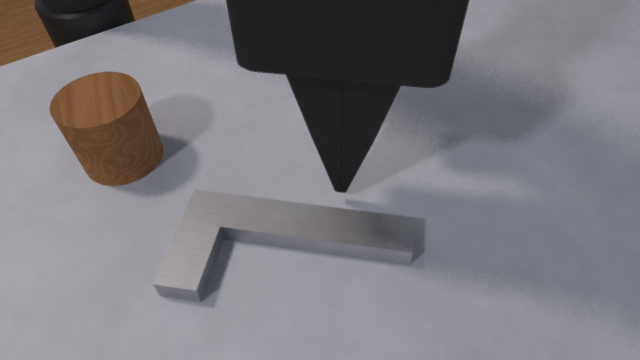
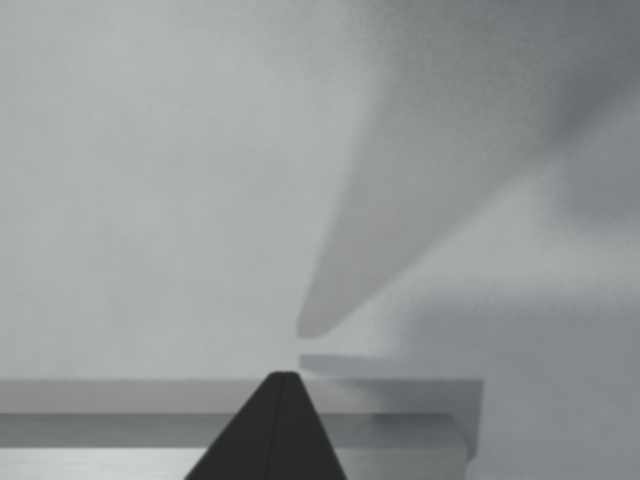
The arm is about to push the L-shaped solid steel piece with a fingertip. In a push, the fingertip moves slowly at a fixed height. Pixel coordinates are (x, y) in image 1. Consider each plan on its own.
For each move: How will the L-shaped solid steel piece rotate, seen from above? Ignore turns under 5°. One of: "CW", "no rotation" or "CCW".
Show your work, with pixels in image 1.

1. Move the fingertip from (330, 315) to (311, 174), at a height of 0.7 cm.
Center of mass: (273, 233)
Looking along the push, its line passes 2.9 cm right of the center of mass.
Pushing on the right turns it counterclockwise.
Answer: CCW

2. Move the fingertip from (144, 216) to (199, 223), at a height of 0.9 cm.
Center of mass: (273, 233)
Looking along the push, its line passes 0.1 cm right of the center of mass.
That leaves almost no lever to turn it.
Answer: no rotation

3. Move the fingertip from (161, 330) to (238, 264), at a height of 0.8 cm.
Center of mass: (273, 233)
The line of the push goes through the center of mass.
That leaves almost no lever to turn it.
Answer: no rotation

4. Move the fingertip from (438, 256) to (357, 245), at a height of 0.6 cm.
Center of mass: (273, 233)
Looking along the push, its line passes 0.1 cm right of the center of mass.
That leaves almost no lever to turn it.
Answer: no rotation

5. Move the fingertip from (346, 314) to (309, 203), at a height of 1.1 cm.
Center of mass: (273, 233)
Looking along the push, its line passes 2.8 cm right of the center of mass.
Pushing on the right turns it counterclockwise.
Answer: CCW

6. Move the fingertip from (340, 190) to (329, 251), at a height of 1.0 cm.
Center of mass: (273, 233)
Looking along the push, its line passes 3.8 cm left of the center of mass.
Pushing on the left turns it clockwise.
Answer: CW
